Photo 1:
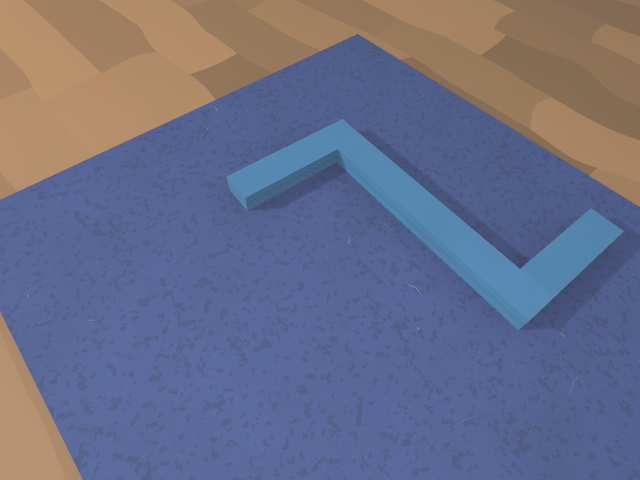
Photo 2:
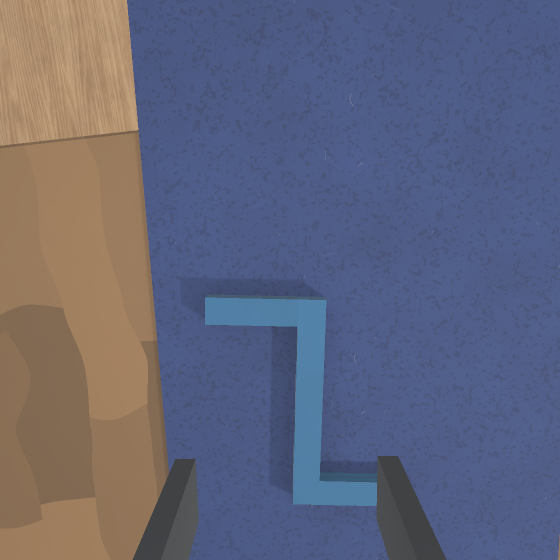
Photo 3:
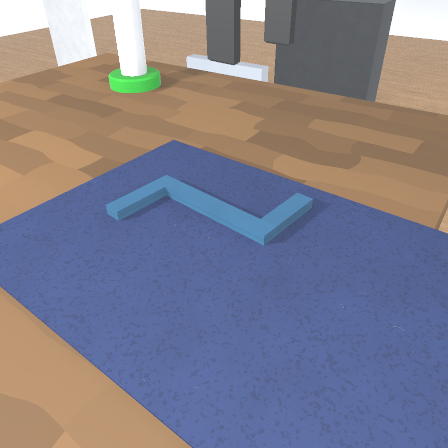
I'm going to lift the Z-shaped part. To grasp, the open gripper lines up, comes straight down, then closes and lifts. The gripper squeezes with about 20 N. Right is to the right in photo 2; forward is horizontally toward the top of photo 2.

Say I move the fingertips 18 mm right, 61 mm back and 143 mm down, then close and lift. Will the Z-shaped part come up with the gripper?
Yes

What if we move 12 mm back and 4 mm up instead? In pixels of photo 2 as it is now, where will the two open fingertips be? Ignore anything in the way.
(197, 525) and (377, 523)

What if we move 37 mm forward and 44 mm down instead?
(214, 346) and (357, 343)
